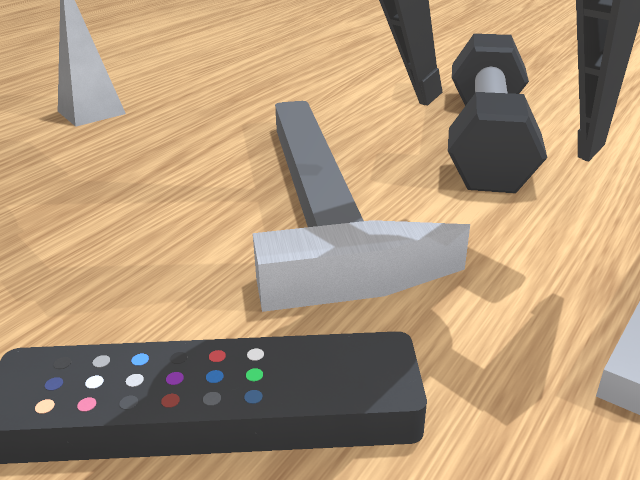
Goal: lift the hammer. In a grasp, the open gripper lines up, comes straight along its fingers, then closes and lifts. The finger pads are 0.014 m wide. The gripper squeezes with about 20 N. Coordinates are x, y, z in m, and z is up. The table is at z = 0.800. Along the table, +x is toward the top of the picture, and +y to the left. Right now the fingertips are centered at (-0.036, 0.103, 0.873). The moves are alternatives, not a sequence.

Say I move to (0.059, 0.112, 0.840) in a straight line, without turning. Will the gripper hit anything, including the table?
Yes

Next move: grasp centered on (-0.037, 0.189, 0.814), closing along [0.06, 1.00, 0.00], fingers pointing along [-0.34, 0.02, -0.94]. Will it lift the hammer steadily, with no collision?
No
